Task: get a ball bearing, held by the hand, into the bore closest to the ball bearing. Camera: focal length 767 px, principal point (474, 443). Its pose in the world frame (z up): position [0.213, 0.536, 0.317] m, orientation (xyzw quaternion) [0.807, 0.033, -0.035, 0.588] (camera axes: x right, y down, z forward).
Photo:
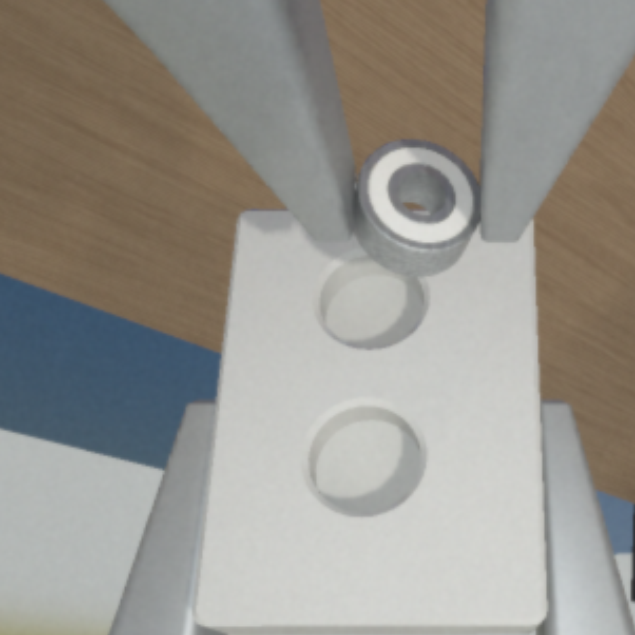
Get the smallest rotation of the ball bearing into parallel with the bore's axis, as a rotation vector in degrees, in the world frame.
[-2, 0, 15]

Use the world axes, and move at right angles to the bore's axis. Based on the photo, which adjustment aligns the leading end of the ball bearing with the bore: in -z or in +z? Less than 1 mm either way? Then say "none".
+z

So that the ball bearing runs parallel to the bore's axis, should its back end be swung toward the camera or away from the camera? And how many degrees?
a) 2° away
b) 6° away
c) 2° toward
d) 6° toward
b

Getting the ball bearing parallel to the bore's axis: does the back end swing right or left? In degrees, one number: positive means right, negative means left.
-14

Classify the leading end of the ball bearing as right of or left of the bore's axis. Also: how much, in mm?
Right, 8.7 mm

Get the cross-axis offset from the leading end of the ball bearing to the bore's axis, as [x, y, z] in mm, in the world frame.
[-8.5, 0.0, 1.6]
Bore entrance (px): (371, 297)
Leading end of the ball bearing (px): (411, 222)
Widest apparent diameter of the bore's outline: 105 px
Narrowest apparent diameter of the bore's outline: 91 px
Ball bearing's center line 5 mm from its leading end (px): (417, 205)
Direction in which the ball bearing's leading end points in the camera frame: [-0.27, 0.26, 0.93]
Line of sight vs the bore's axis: 31°
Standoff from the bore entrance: 21.5 mm
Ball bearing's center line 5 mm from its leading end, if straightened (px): (409, 202)
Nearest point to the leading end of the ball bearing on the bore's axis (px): (355, 226)
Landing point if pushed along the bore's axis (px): (418, 293)
